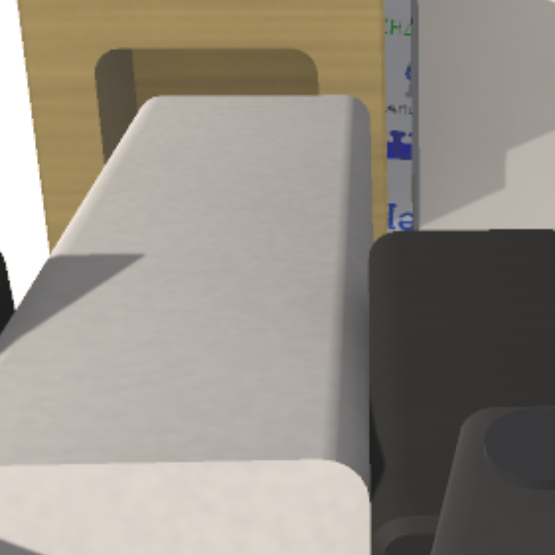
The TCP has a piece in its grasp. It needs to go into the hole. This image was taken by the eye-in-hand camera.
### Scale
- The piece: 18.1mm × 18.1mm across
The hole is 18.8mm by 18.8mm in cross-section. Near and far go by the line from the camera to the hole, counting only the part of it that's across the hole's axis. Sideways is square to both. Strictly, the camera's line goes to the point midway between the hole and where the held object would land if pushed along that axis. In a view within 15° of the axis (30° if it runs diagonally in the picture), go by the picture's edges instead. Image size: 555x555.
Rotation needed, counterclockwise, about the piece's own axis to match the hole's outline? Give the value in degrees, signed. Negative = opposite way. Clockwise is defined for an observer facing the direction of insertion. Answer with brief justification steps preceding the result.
Across its leading end, its midline runs from (147, 208) to (372, 206)
Matched to the hole, that would run from (147, 208) to (372, 206)
So it's rolled about 0°
Answer: 0
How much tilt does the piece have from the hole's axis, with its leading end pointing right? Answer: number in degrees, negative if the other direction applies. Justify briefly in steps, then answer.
Leading end at (260, 207)
50 mm back along its center line: (189, 510)
If it were straight, that would be at (189, 510)
The difference has a component of 0.0 px left
At about 20.63 px/mm, that's 0.0 / 20.63 = 0.0 mm
Its tail end leans asin(0.0 / 50) = 0° that way
Answer: 0
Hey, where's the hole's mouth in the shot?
(213, 158)
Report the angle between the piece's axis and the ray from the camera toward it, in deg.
18
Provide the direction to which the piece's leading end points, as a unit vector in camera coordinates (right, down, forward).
[-0.06, -0.44, 0.89]
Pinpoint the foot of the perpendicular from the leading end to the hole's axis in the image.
(199, 195)
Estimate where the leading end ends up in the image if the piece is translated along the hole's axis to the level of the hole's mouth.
(269, 170)
